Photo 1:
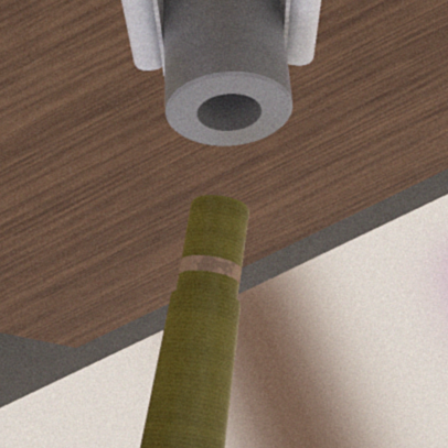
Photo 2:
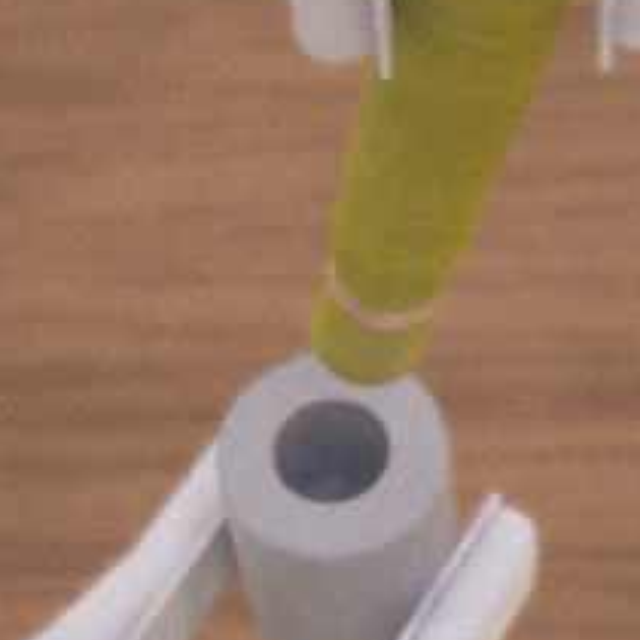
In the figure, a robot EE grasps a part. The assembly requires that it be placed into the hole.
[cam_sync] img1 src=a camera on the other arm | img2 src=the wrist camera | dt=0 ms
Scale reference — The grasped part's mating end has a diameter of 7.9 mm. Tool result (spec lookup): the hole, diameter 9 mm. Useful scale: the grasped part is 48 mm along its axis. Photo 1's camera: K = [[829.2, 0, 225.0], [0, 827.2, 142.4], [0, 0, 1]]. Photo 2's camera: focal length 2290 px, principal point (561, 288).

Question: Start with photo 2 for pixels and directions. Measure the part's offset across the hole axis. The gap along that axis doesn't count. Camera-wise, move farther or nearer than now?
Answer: Nearer
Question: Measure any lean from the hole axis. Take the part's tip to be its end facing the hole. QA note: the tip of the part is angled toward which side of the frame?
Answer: Left
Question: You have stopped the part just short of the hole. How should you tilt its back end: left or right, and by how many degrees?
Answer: Left, 14°
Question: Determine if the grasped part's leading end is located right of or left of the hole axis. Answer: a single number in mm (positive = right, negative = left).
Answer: +3.7
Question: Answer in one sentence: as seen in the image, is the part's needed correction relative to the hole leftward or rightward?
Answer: Its needed correction is leftward.
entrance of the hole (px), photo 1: (229, 112)
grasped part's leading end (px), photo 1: (220, 205)
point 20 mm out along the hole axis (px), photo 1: (238, 243)
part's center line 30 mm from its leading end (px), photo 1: (183, 441)
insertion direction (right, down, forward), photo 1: [-0.06, -0.84, 0.54]
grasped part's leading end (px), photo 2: (365, 341)
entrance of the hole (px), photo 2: (331, 450)
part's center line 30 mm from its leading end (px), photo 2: (446, 89)
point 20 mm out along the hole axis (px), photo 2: (306, 312)
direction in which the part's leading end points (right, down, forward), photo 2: [-0.23, 0.53, 0.82]
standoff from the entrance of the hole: 12.6 mm
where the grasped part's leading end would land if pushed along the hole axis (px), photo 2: (377, 426)
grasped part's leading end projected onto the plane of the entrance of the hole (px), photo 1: (215, 127)
